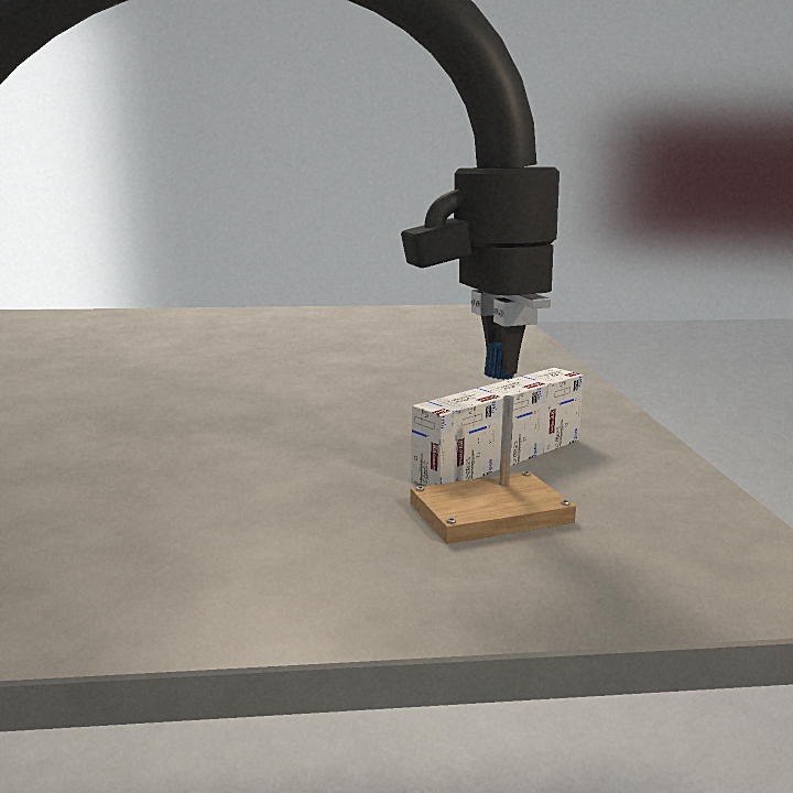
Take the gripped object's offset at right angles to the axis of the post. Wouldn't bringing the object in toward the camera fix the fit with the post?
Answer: Yes
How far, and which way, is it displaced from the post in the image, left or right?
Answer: 7.7 mm left
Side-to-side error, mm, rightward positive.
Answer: -7.7 mm
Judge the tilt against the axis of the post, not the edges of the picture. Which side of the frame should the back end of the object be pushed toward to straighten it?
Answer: Left
